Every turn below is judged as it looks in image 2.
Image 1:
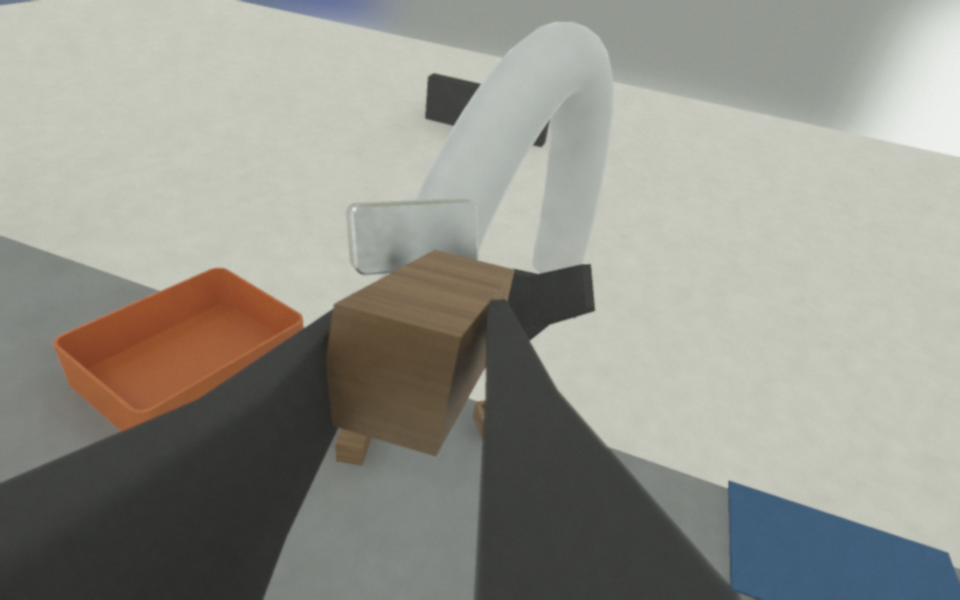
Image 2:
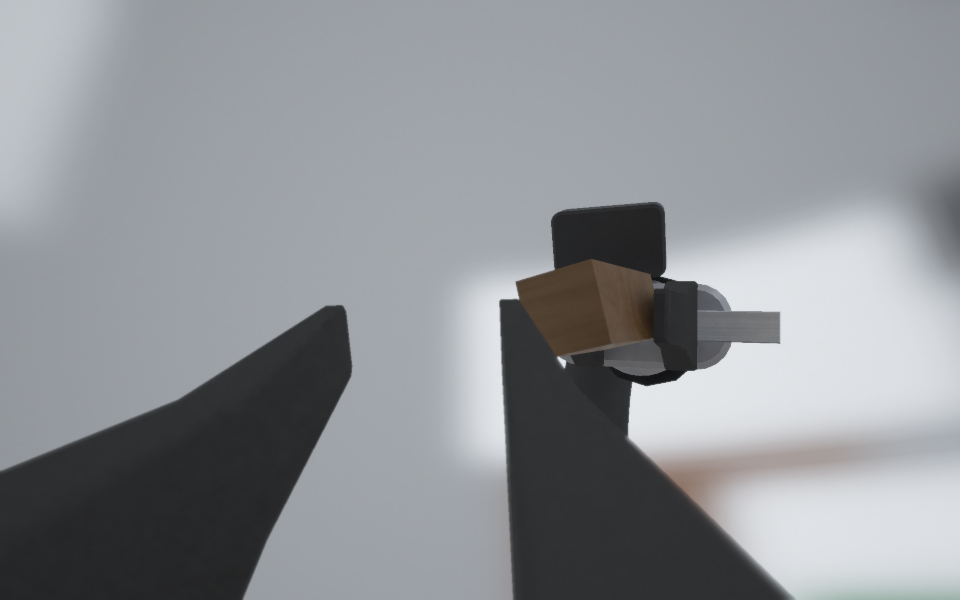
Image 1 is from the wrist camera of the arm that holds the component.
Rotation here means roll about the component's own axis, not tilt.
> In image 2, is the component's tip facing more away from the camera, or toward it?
Toward
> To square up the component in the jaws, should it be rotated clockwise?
Yes
